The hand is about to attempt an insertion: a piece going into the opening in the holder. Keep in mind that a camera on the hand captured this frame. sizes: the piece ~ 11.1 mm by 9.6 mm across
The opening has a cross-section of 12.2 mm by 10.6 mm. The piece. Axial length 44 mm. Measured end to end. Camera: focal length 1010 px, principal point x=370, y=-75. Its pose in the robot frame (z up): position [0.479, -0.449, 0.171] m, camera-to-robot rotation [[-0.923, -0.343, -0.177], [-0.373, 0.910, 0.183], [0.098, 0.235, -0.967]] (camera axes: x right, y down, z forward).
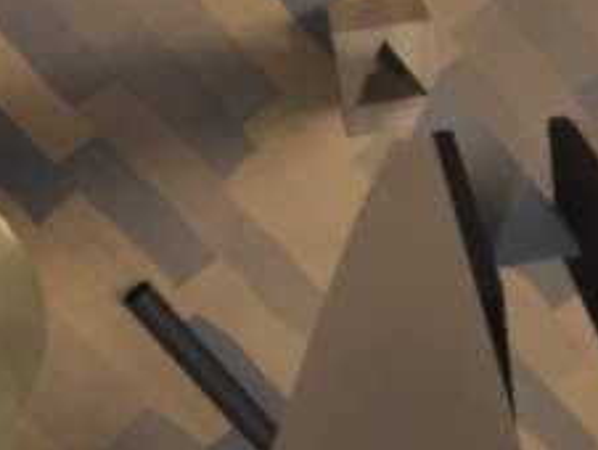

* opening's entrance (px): x=389, y=80
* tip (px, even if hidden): x=442, y=113
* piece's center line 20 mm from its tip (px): x=475, y=157
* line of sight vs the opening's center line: 23°
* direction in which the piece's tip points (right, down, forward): [-0.13, -0.08, 0.99]
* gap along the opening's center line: 14.8 mm
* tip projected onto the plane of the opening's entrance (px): x=426, y=74
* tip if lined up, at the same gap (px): x=401, y=120
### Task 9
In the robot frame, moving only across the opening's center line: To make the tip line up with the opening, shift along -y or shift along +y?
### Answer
+y
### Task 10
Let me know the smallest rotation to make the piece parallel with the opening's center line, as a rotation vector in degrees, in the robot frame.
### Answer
[-9, -2, 0]
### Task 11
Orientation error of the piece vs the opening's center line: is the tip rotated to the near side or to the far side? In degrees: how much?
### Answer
8° to the far side
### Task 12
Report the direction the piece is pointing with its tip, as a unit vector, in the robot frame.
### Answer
[-0.03, 0.16, -0.99]
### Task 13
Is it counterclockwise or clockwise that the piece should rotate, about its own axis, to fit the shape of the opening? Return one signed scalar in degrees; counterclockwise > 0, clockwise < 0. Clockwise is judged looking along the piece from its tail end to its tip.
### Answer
1
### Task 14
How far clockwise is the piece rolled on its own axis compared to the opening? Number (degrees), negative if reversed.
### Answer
1
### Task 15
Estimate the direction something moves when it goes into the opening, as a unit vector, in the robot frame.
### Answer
[0.00, 0.00, -1.00]
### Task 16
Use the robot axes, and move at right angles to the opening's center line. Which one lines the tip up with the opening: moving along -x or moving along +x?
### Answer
+x
